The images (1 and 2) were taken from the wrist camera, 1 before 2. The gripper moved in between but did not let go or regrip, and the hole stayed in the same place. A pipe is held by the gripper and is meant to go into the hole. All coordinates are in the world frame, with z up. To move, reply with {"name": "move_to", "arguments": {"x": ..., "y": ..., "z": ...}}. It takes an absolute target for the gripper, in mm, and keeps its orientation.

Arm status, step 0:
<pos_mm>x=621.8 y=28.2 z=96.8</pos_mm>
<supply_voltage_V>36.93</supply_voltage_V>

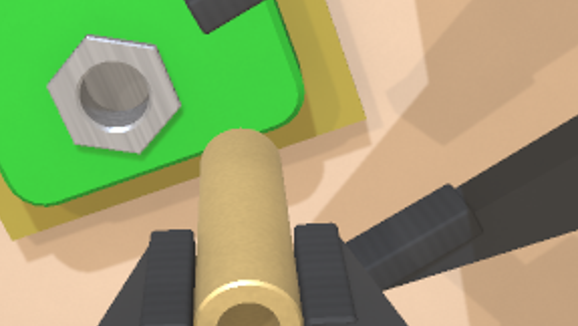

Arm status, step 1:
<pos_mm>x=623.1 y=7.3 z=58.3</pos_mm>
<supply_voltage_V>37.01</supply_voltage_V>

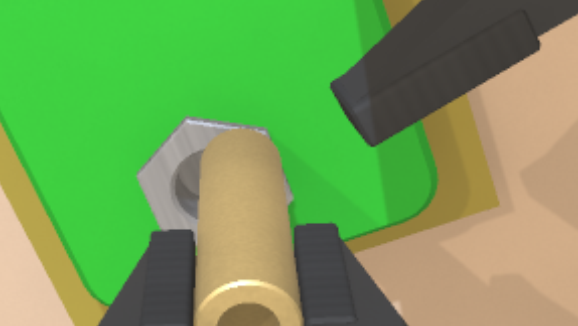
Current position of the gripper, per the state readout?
x=623.1 y=7.3 z=58.3

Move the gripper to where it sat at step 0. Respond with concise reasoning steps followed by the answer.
Now at x=623.1 y=7.3 z=58.3
Move by x=-1.3 y=20.9 z=38.5
x: 623.1 - 1.3 = 621.8
y: 7.3 + 20.9 = 28.2
z: 58.3 + 38.5 = 96.8
=> {"name": "move_to", "arguments": {"x": 621.8, "y": 28.2, "z": 96.8}}

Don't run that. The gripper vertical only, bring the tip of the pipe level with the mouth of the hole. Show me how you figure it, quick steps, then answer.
Now at x=623.1 y=7.3 z=58.3
Move by x=0.0 y=0.0 z=-1.7
x: 623.1 + 0.0 = 623.1
y: 7.3 + 0.0 = 7.3
z: 58.3 - 1.7 = 56.6
=> {"name": "move_to", "arguments": {"x": 623.1, "y": 7.3, "z": 56.6}}

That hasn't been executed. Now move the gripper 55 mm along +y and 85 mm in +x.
{"name": "move_to", "arguments": {"x": 708.1, "y": 62.3, "z": 58.3}}
